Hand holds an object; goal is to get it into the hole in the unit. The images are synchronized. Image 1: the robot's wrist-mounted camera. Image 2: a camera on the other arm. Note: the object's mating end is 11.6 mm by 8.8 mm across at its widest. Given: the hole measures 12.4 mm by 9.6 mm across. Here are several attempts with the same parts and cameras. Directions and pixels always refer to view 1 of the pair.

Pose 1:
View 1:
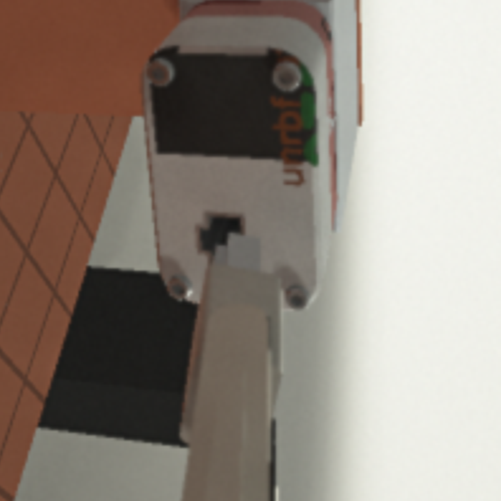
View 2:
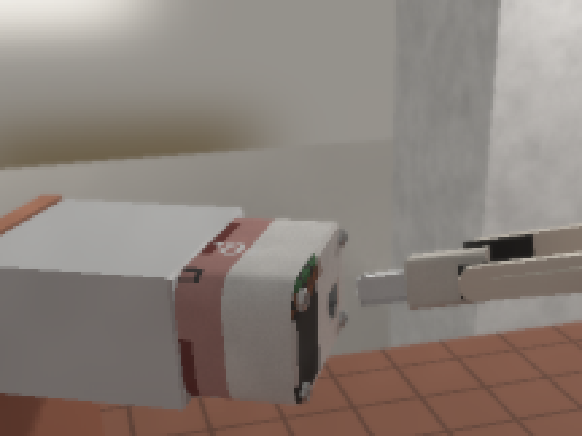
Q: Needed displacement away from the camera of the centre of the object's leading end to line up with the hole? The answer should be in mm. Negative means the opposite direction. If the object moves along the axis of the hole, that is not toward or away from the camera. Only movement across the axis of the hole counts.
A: +4.4
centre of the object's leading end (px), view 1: (240, 258)
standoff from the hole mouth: 9.3 mm

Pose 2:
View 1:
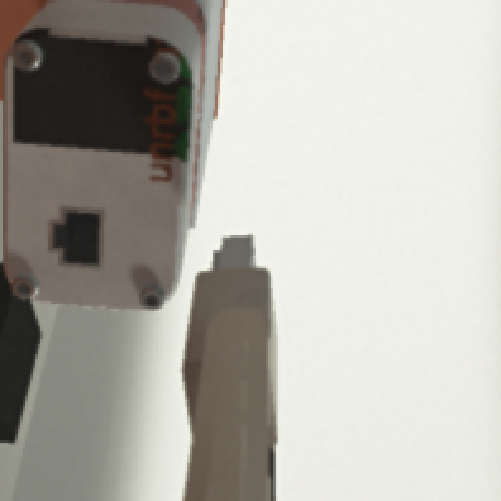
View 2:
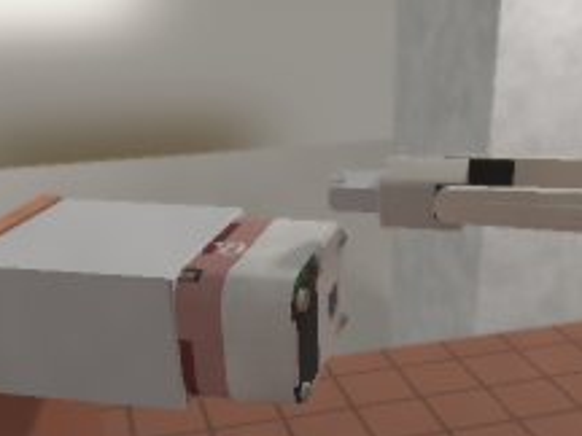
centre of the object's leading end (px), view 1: (240, 258)
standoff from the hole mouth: 0.1 mm

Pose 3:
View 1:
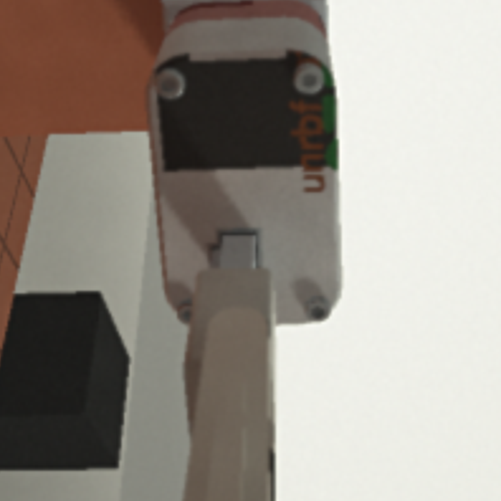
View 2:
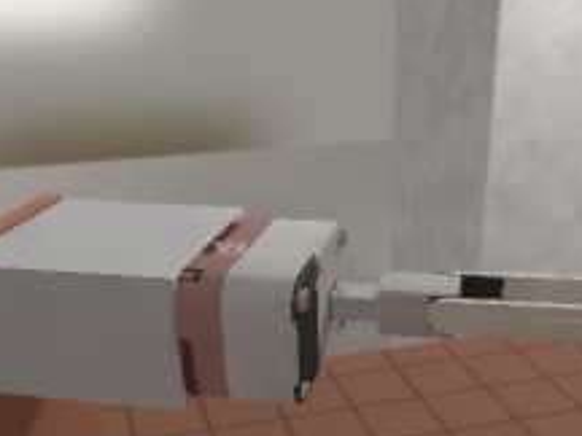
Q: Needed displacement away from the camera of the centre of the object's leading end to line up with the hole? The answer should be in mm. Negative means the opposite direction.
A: 0.0
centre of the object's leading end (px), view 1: (240, 258)
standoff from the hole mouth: 0.1 mm

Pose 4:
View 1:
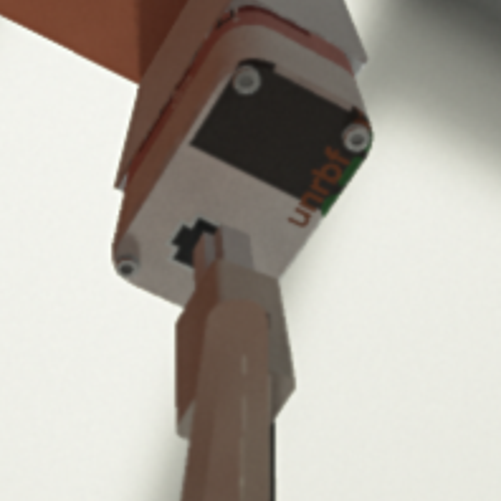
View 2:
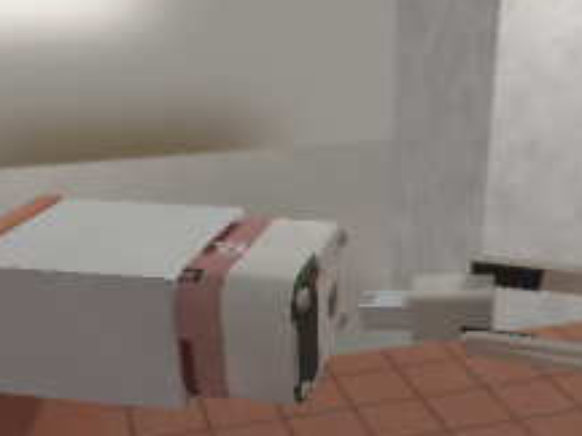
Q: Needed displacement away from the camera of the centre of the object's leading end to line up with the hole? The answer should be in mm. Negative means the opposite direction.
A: +7.2
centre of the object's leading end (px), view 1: (222, 249)
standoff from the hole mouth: 10.8 mm

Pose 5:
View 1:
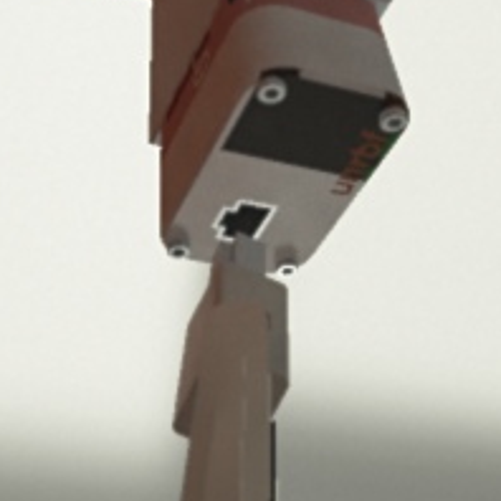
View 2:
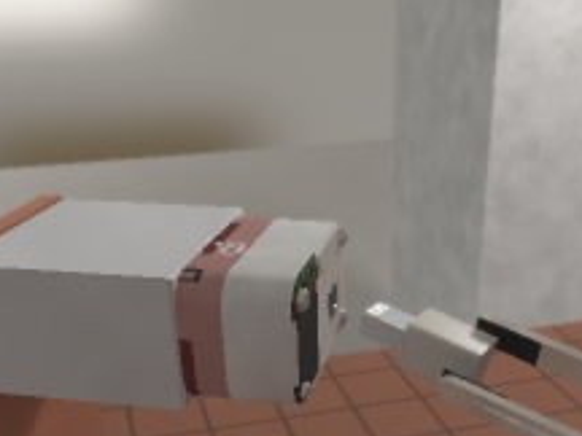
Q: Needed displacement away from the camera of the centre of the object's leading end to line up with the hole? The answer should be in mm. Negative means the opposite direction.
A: +4.2
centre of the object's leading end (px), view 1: (240, 258)
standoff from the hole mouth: 11.8 mm

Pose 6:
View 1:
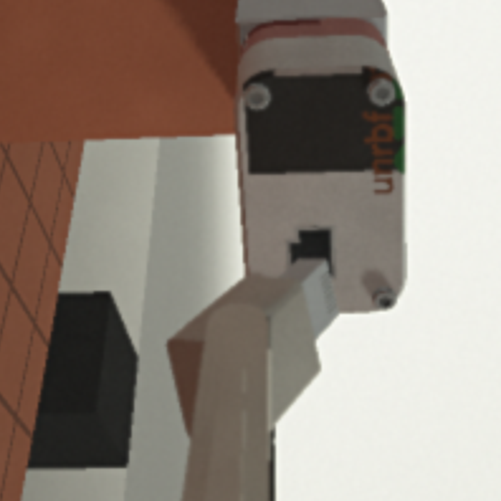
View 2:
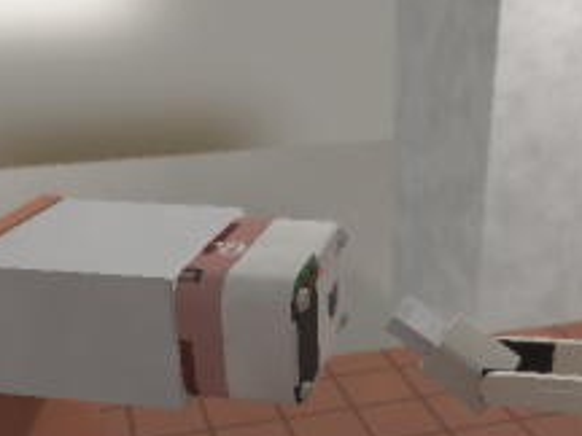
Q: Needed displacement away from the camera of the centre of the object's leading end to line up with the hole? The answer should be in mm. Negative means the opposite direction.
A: +6.9
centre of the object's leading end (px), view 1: (319, 286)
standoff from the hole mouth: 20.8 mm
